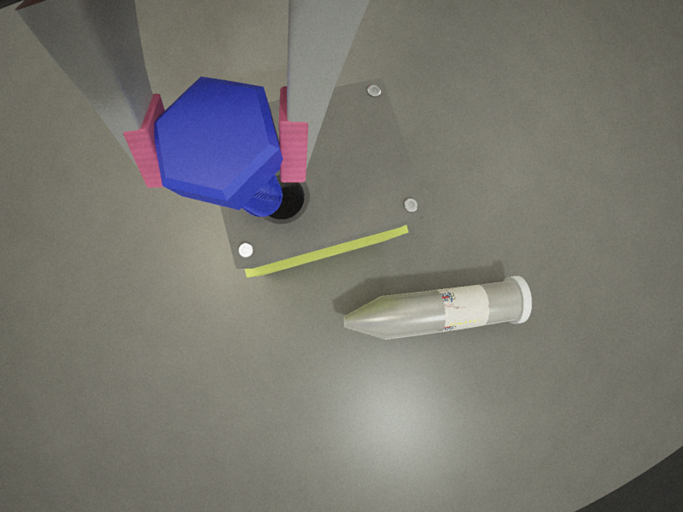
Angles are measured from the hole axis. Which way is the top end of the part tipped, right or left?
It's tipped left.
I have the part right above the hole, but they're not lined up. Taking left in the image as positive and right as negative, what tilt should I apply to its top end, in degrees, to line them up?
-3°
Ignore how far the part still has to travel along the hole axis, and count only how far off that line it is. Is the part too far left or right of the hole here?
left
